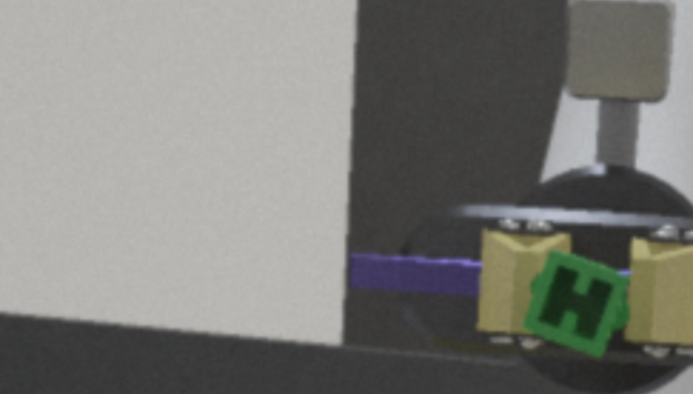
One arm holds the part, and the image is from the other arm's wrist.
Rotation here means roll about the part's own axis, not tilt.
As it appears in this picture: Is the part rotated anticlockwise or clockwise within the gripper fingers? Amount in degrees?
16 degrees clockwise
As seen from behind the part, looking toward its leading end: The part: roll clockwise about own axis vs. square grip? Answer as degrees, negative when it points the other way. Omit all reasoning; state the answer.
-16
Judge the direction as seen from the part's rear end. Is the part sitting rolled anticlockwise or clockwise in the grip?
Anticlockwise
